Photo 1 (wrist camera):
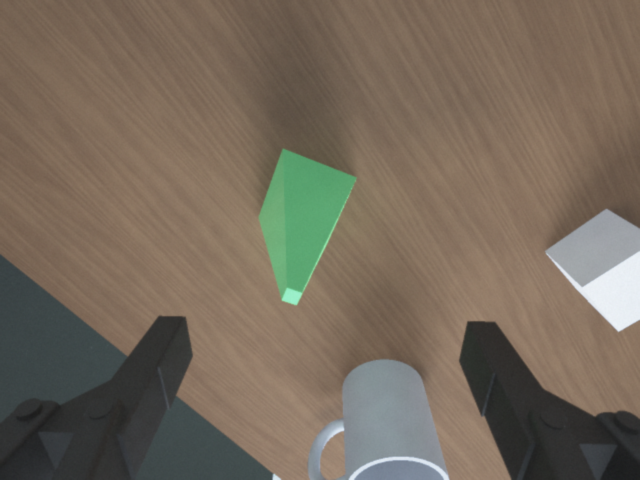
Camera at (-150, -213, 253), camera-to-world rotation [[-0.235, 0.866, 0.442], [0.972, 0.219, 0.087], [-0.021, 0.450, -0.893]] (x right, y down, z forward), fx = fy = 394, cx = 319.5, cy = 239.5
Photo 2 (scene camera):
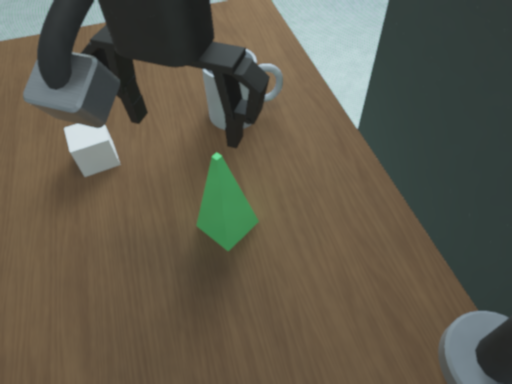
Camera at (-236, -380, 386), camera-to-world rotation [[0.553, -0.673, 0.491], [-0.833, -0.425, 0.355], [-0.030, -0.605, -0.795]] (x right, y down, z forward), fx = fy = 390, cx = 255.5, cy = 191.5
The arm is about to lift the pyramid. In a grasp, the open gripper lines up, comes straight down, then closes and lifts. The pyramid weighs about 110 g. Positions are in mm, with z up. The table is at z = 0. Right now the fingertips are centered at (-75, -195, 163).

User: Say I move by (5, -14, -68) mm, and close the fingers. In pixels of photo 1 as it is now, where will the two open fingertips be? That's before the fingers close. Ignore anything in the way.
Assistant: (206, 238) and (384, 241)

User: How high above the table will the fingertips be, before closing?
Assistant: 95 mm

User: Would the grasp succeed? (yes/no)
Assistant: no
